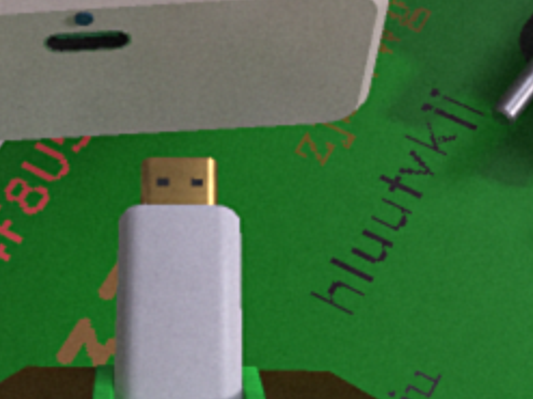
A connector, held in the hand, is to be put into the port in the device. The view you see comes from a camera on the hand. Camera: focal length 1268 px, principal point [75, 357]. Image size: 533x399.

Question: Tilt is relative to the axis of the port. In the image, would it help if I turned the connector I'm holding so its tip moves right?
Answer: No
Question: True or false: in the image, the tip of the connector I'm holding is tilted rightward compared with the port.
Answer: True
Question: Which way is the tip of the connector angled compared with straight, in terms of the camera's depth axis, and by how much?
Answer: Away from the camera, 4.1°
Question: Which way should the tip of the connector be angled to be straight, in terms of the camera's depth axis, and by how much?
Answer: Toward the camera, 4.1°
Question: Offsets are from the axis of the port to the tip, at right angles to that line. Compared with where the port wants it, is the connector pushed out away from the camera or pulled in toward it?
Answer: Pushed out
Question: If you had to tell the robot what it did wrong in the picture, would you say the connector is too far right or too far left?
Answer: I'd say it's too far right.
